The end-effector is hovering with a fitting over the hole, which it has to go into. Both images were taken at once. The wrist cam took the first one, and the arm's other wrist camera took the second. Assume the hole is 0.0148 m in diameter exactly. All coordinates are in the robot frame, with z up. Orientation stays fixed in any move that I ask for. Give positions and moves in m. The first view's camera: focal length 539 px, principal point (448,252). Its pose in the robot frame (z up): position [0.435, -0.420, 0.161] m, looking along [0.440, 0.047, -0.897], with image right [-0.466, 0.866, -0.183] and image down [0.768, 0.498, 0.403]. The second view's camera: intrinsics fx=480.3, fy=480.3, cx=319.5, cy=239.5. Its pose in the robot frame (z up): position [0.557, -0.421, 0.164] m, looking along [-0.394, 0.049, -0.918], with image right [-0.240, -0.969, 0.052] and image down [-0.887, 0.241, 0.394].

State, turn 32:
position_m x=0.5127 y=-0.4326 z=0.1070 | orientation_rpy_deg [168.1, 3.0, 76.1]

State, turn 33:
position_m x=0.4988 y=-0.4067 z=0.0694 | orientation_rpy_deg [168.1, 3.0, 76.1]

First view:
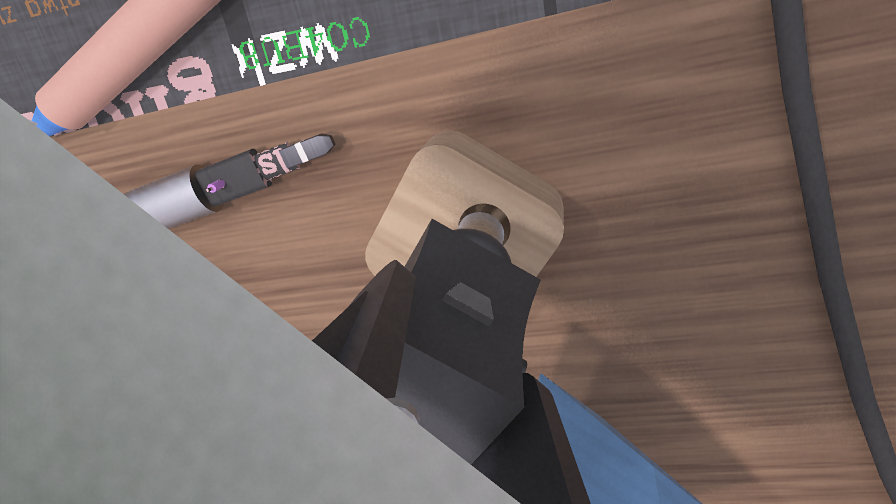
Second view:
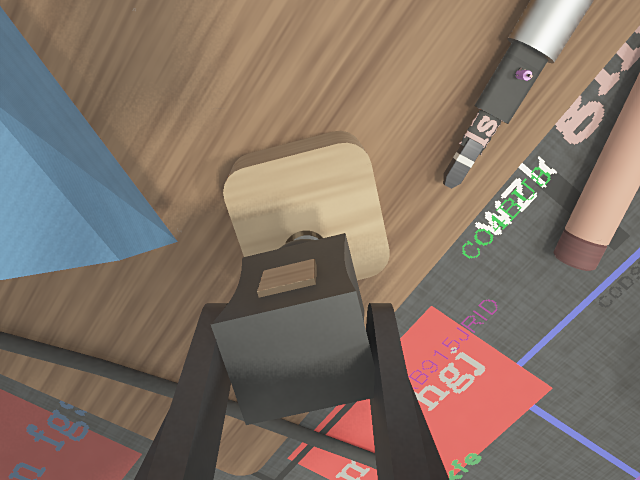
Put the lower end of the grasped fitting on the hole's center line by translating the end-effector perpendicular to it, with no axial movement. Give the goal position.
x=0.4986 y=-0.4063 z=0.0694
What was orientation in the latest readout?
[168.1, 3.0, 76.1]
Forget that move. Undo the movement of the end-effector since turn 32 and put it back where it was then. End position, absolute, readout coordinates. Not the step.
x=0.5127 y=-0.4326 z=0.1070
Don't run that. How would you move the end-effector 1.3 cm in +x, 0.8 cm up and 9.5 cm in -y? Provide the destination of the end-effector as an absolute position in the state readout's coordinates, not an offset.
x=0.5118 y=-0.5017 z=0.0774
